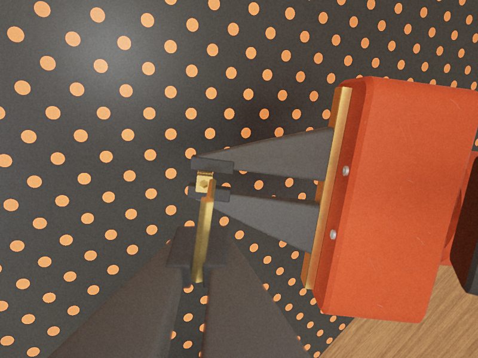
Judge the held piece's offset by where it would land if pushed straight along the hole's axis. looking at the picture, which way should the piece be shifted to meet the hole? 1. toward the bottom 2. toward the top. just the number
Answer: 1
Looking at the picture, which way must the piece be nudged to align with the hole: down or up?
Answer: Down
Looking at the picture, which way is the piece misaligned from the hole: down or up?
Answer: Up
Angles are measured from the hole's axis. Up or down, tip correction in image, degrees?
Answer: Down 9°
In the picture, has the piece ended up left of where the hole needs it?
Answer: No
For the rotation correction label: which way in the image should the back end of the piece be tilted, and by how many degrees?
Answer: Right, 4°
